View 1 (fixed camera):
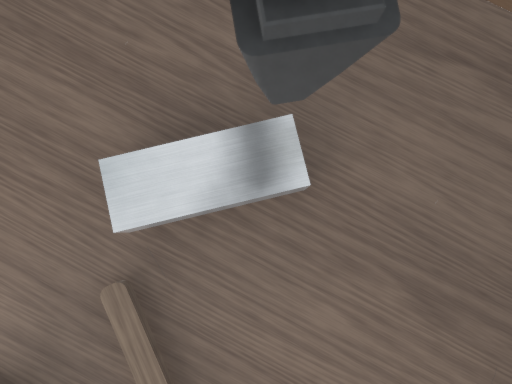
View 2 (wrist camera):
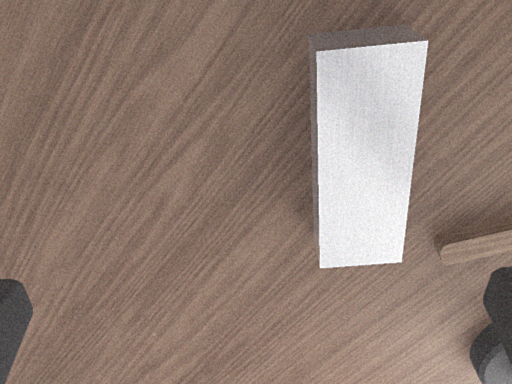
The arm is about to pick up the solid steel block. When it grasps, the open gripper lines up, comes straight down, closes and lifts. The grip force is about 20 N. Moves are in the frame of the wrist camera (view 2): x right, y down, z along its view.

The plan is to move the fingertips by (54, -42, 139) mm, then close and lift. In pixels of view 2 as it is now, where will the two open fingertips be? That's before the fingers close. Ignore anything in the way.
(262, 156) and (451, 152)

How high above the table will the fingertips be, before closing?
12 mm

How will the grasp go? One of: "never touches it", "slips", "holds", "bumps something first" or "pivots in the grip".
holds
